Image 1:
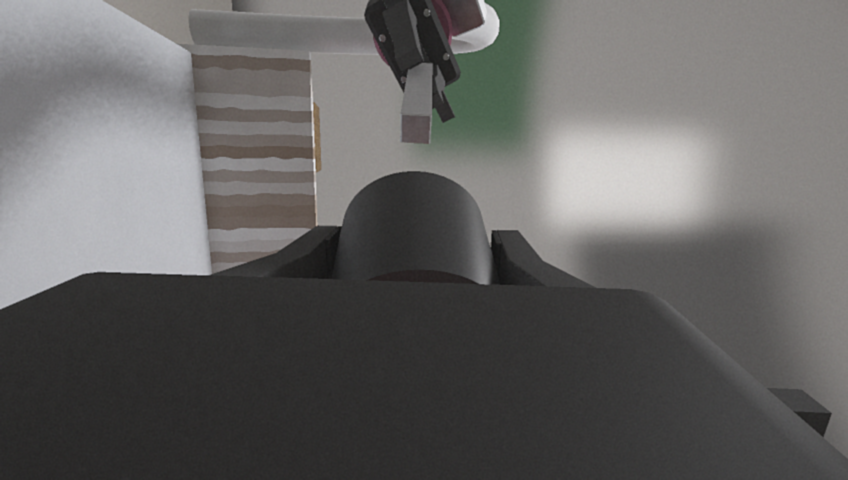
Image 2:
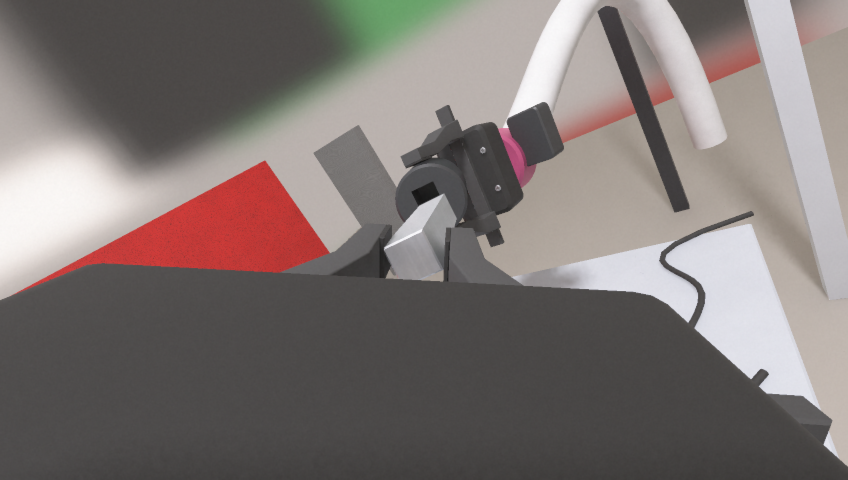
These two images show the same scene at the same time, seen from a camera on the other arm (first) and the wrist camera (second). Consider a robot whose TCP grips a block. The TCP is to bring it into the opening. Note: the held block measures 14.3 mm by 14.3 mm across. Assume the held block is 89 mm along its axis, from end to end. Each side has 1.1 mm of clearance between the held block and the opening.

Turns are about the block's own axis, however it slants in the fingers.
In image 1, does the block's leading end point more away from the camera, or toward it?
toward

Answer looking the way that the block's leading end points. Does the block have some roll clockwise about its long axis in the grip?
no
